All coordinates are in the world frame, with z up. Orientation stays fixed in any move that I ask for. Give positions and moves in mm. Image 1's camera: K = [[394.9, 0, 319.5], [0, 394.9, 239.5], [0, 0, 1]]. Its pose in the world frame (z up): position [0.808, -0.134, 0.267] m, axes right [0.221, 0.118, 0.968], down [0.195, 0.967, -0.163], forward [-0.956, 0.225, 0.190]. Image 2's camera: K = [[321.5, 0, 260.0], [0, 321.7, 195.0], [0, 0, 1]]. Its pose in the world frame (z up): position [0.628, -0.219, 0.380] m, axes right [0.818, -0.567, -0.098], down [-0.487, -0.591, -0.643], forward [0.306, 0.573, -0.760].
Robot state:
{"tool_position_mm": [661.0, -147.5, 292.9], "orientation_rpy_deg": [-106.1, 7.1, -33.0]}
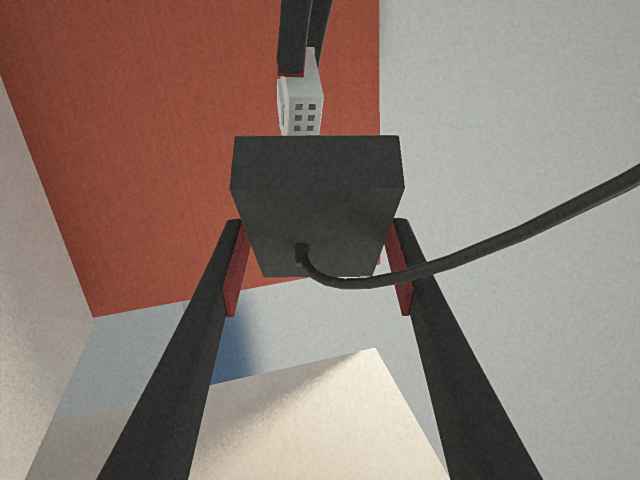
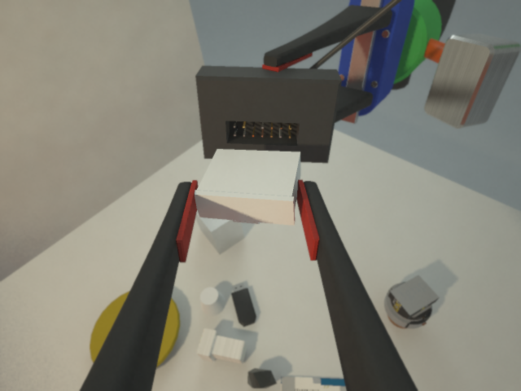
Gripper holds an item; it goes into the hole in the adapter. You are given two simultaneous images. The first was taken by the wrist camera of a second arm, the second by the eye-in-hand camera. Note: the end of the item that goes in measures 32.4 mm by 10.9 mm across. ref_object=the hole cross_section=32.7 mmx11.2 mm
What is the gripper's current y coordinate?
-147.5 mm
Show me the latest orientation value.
[-106.1, 7.1, -33.0]
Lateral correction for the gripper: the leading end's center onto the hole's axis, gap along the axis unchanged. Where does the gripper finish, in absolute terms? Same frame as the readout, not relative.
[661.1, -147.6, 292.9]
